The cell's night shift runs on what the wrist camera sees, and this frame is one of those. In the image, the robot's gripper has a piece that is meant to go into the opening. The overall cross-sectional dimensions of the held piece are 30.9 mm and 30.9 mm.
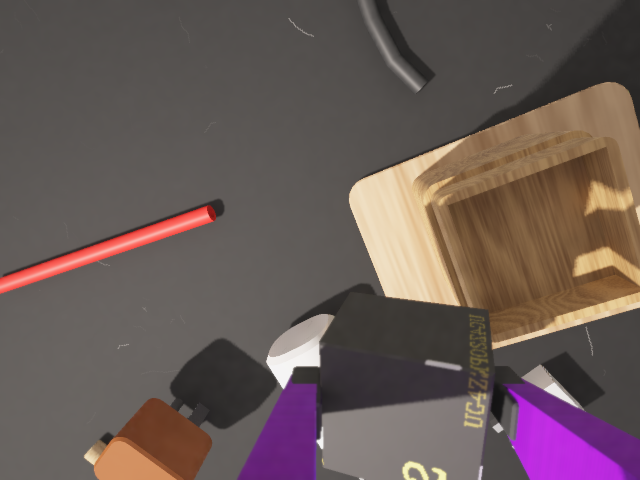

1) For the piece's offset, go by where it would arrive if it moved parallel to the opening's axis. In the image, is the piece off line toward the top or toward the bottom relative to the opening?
Toward the bottom
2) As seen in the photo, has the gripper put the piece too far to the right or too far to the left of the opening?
It has put it too far to the left.
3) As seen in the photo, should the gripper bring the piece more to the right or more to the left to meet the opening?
It should bring it more to the right.
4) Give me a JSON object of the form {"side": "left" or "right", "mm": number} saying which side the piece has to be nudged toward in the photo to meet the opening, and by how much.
{"side": "right", "mm": 33.6}
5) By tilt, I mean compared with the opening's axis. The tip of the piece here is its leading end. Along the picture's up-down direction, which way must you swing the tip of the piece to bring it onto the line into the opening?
Downward
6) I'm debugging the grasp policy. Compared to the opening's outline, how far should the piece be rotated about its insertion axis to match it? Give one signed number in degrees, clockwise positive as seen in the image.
-22°
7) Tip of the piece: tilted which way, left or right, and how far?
12° to the right
